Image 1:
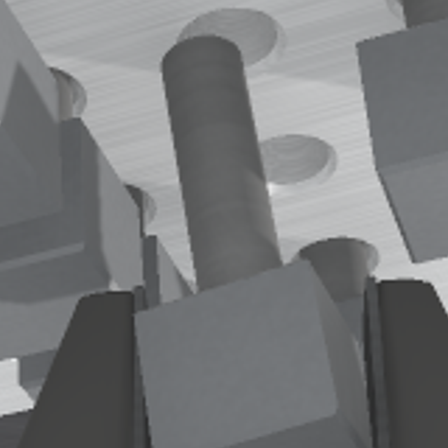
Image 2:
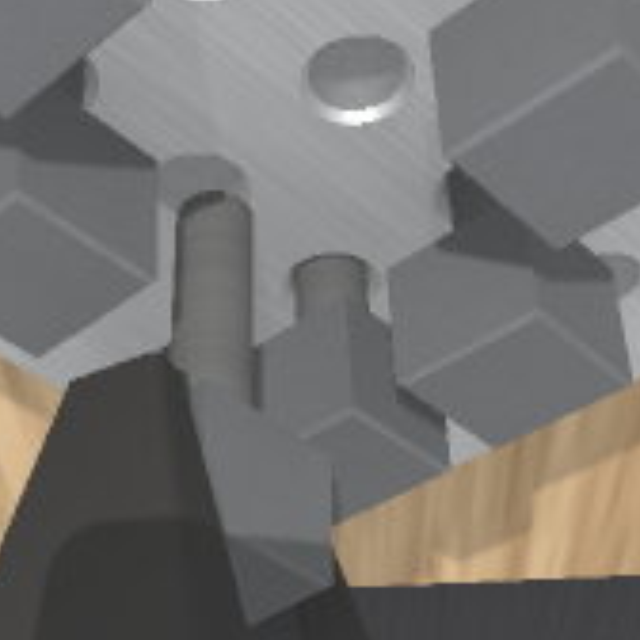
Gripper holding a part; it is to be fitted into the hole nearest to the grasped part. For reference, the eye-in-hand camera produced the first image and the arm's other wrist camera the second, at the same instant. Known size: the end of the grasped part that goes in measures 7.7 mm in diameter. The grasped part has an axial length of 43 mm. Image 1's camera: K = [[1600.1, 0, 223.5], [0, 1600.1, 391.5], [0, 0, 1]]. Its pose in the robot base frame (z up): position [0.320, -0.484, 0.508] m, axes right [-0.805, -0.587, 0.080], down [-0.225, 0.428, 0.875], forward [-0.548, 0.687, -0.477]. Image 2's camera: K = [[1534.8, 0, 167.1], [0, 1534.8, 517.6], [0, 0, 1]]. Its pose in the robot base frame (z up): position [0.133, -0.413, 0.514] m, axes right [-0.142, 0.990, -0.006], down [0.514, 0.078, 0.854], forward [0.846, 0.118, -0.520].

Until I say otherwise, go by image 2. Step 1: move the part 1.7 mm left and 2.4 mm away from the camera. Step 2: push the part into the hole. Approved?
Not yet. That move goes the wrong way. Swing the part's rear end 3 degrees away from the camera, pivoting on its tip. Shift the part 1.7 mm left and 2.4 mm towards the camera. Then slide it straight in.
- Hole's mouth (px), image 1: (231, 46)
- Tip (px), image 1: (201, 63)
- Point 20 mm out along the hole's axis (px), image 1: (249, 221)
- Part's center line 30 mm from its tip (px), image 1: (250, 334)
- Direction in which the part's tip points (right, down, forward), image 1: [-0.15, -0.87, 0.48]
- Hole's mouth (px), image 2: (197, 191)
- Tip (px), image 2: (215, 219)
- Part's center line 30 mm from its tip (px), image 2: (207, 460)
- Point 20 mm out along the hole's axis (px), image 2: (198, 353)
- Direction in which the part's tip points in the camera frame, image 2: [0.04, -0.82, 0.57]
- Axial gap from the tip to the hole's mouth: 1.4 mm
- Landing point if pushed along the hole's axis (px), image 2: (214, 208)
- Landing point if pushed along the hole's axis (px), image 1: (200, 51)

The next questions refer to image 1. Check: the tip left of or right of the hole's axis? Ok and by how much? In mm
Left, 2.9 mm

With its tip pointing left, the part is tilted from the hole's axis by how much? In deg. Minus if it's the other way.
4

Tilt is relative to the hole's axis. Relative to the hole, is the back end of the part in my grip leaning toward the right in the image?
Yes
